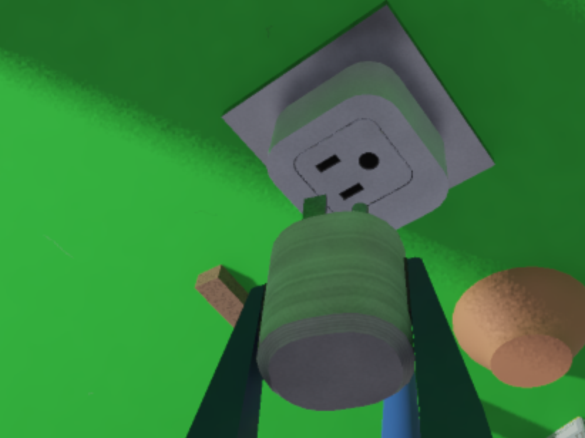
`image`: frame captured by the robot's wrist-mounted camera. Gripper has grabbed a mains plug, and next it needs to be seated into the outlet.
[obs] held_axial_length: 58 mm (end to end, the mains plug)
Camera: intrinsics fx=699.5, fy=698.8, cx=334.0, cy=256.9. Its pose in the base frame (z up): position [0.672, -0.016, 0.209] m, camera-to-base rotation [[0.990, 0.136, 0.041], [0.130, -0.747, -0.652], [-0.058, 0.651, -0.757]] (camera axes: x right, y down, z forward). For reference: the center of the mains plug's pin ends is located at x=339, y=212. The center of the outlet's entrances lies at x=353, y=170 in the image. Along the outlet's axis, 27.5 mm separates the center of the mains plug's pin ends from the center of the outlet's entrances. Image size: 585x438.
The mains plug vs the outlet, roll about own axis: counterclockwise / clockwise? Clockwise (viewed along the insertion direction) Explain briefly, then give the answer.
Across its tip, its midline runs from x=311, y=217 to x=368, y=206
Matched to the outlet, that would run from x=316, y=225 to x=363, y=198
So it's rolled about 22° clockwise
Answer: Clockwise
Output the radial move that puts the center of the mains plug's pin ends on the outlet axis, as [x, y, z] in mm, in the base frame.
[3.3, -3.7, 0.0]
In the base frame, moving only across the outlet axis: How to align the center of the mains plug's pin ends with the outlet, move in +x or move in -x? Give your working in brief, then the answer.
Move right ≈ 3.0 mm, along [1.00, 0.08, 0.00]
Move away from the camera ≈ 4.0 mm, along [0.08, -1.00, 0.00]
x: 3.0 × 1.0 + 4.0 × 0.08 = 3.3 mm
Answer: +x
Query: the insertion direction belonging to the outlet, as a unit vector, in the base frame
[0.00, 0.00, -1.00]
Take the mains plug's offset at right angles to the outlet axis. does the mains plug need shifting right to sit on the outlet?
yes
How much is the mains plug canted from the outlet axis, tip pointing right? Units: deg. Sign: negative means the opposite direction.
-2
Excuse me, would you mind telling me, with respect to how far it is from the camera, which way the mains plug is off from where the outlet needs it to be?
Too near the camera
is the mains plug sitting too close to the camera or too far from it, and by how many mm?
too close to the camera, 4.0 mm
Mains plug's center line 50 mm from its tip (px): x=336, y=345
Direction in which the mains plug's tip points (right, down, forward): [0.02, -0.65, 0.76]
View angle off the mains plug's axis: 37°
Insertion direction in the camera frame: [0.06, -0.65, 0.76]
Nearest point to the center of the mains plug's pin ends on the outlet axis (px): x=349, y=224
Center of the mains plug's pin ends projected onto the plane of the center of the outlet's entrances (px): x=344, y=158
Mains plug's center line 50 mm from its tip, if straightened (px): x=327, y=346
